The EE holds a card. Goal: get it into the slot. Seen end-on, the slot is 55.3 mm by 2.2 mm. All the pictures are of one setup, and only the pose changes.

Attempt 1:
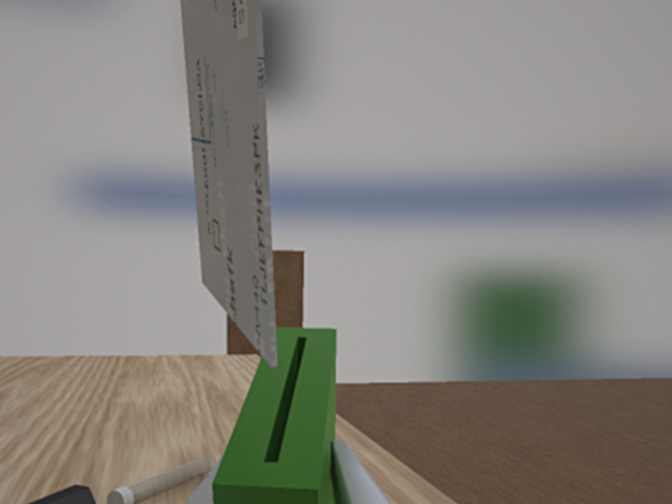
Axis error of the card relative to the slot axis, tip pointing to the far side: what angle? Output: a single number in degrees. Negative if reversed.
-1
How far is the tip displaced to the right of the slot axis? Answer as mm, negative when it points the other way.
-11
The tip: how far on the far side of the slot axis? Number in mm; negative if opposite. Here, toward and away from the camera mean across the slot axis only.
+1
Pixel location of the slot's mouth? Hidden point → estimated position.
[289, 386]
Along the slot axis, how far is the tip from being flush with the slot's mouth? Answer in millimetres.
14 mm

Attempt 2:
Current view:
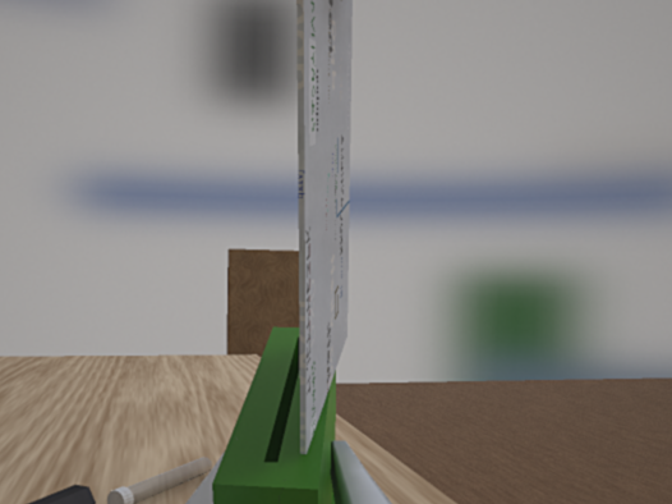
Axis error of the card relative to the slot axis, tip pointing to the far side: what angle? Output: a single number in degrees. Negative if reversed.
0
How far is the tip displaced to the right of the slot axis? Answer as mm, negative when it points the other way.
+8
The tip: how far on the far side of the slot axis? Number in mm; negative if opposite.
+1
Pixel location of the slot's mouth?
[289, 386]
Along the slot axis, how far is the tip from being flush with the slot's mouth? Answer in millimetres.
0 mm

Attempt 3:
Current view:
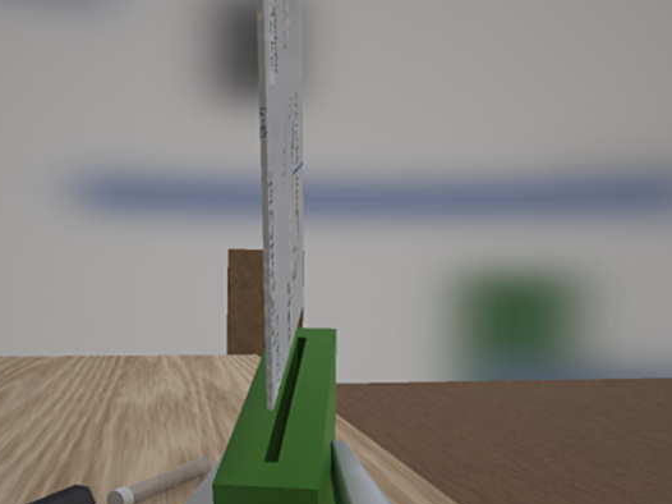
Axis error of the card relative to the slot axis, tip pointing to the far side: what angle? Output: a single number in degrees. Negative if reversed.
0
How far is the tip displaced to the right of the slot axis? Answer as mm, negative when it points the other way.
0
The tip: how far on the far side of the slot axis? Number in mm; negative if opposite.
0
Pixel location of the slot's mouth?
[289, 386]
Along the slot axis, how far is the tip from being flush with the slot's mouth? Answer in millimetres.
8 mm

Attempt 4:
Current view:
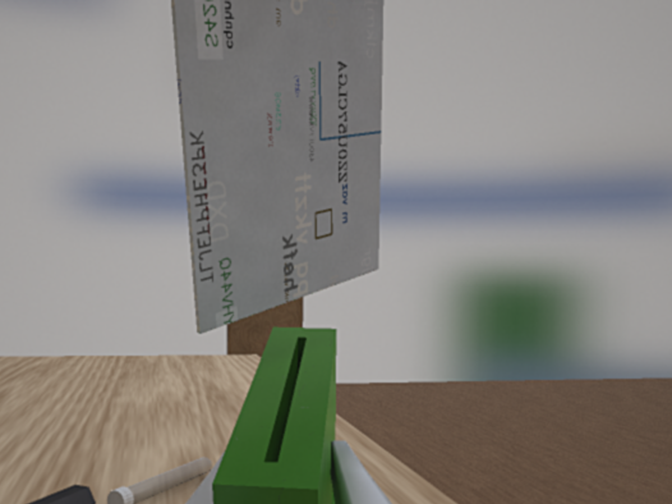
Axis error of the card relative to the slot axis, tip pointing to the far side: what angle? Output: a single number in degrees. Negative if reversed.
+2
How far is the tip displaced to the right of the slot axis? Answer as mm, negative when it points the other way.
+2
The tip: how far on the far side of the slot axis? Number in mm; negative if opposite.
+15
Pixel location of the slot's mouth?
[289, 386]
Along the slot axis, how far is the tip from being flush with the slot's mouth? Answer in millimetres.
13 mm

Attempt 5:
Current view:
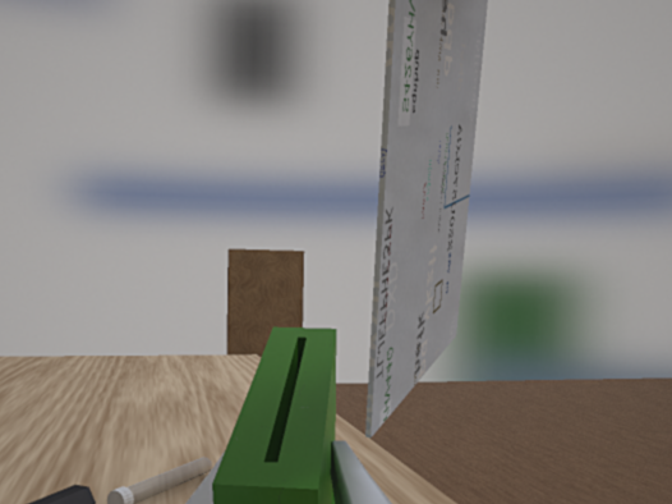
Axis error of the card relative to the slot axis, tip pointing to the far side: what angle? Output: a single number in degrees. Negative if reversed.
-1
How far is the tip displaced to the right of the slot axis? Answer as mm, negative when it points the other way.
+25
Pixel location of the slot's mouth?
[289, 386]
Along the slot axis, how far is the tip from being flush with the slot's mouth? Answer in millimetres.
2 mm

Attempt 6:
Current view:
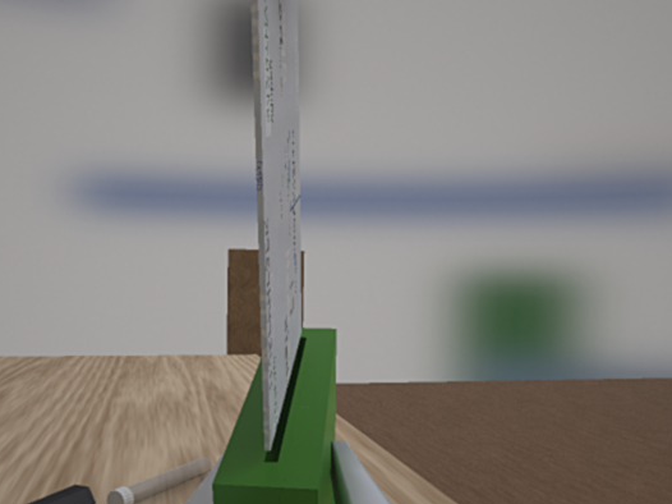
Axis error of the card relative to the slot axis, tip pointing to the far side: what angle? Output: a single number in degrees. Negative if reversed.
0
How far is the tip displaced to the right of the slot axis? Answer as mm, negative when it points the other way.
-1
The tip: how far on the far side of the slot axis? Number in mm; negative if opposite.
0
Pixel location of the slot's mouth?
[289, 386]
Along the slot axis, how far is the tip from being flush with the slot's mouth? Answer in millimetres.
1 mm

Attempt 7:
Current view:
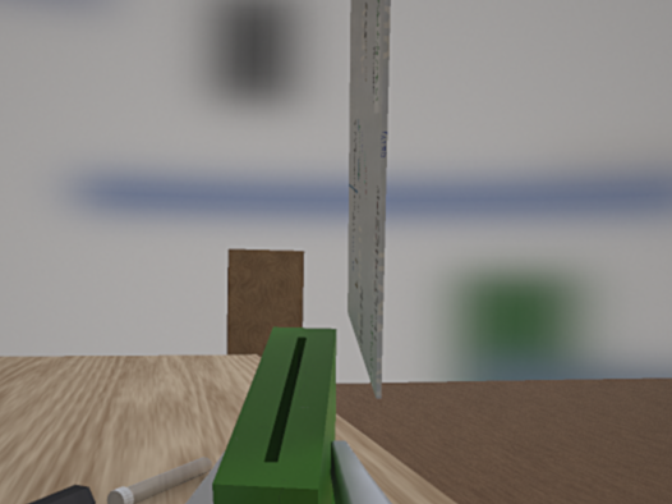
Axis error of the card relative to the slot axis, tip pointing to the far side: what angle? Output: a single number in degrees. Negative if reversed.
-3
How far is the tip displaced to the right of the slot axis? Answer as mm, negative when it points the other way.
+14
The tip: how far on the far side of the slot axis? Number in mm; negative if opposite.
+13
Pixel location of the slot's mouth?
[289, 386]
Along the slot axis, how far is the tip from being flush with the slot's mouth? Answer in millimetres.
3 mm
